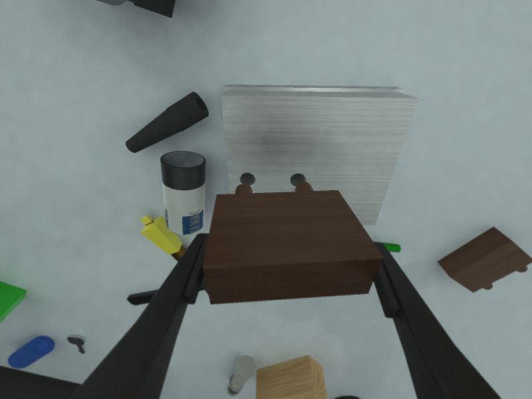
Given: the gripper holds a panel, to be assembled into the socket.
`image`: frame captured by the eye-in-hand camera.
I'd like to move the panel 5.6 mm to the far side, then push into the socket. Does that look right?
No. Tilt the panel's rear end 5° left, pivoting on its leading end. Then make that move, and push it straight in.
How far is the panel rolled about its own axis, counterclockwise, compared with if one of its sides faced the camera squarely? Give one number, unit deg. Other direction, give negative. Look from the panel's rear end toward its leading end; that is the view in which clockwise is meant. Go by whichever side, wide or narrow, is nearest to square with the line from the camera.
-12
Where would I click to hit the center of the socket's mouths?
(272, 180)
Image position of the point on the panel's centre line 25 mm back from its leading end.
(280, 221)
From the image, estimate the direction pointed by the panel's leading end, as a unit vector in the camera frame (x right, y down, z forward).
[-0.08, -0.54, 0.84]
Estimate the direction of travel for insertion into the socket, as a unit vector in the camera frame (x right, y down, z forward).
[0.01, -0.54, 0.84]
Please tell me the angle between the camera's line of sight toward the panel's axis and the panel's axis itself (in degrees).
31
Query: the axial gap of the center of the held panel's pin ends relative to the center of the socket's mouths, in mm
20.1
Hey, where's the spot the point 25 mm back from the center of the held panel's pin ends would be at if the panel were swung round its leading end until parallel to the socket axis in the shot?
(275, 222)
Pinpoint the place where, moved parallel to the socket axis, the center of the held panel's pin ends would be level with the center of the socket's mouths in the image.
(272, 171)
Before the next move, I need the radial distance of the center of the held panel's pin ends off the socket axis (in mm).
5.6
